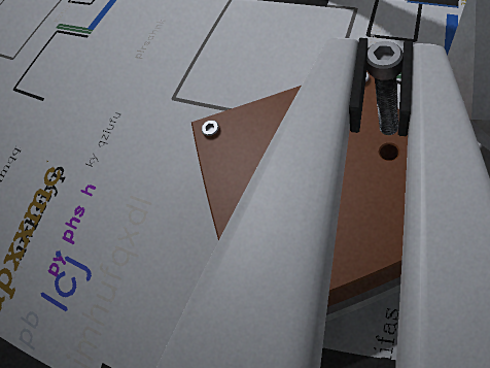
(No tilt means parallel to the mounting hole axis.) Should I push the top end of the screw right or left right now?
Right
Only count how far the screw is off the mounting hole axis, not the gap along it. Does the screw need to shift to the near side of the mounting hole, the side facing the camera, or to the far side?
far
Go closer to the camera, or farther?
Farther.
